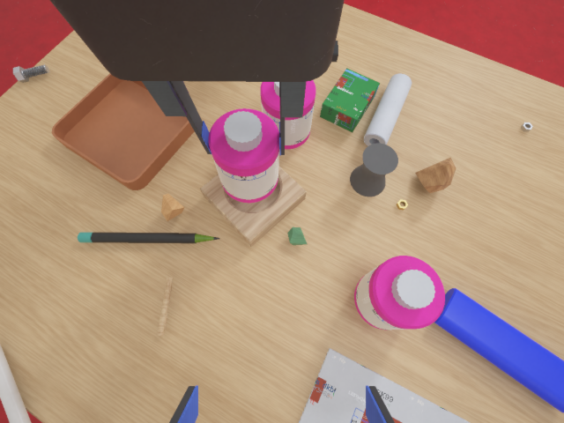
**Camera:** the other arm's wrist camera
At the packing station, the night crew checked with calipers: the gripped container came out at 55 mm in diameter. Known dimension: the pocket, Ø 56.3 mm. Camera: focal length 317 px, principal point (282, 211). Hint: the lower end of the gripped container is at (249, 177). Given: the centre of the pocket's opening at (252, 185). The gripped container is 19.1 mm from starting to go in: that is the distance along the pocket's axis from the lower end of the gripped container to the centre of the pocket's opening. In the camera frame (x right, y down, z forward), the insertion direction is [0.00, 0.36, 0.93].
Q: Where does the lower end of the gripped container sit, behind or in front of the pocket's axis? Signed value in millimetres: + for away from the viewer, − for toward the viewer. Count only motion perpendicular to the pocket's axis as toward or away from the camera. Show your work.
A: Bottom at (249, 177), pocket at (252, 185)
Gap along the axis ≈ 19.1 mm
Pushed straight in, it lands at (251, 186)
Its miss has a component of 0.0 px toward the viewer
Scale that way ≈ 0.88 px/mm
Offset = 0.0 / 0.88 = 0.0 mm
=> 0.0
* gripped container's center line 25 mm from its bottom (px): (248, 164)
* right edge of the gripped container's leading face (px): (275, 173)
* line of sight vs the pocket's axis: 26°
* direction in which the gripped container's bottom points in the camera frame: [-0.03, 0.36, 0.93]
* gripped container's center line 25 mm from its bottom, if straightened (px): (247, 164)
